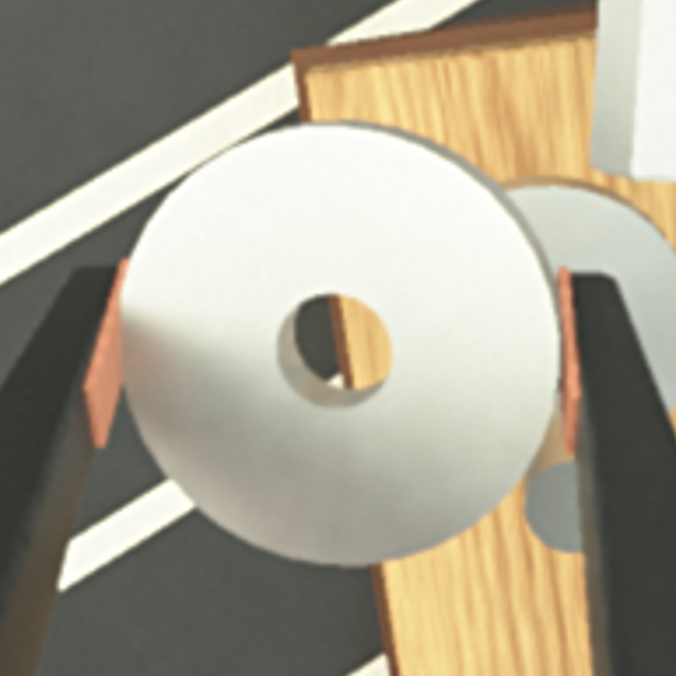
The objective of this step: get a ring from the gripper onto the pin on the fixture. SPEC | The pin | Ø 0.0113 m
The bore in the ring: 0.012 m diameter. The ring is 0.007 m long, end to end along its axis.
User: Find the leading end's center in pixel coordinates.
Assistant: x=349, y=333
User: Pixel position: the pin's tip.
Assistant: x=574, y=507
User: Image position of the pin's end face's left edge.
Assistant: x=524, y=508
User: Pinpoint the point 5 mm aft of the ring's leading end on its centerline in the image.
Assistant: x=338, y=346
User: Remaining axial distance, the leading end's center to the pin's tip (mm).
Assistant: 4 mm
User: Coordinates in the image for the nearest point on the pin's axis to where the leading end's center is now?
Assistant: x=577, y=524
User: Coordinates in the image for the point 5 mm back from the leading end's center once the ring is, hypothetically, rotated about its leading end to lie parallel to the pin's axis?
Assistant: x=346, y=350
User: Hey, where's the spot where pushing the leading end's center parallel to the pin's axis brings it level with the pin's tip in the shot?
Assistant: x=351, y=319
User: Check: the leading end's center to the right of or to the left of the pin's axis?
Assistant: left
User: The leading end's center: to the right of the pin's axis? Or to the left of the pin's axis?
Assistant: left
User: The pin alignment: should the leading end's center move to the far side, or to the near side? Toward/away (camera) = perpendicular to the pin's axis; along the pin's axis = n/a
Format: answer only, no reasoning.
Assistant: far side
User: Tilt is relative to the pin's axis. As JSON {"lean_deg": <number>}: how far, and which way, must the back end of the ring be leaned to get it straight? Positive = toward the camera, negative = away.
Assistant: {"lean_deg": -5.5}
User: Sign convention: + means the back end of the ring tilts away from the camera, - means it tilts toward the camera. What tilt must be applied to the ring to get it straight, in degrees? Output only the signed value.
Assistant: +5.5
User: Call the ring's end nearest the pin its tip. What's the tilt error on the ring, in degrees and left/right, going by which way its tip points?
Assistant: 8.7° right
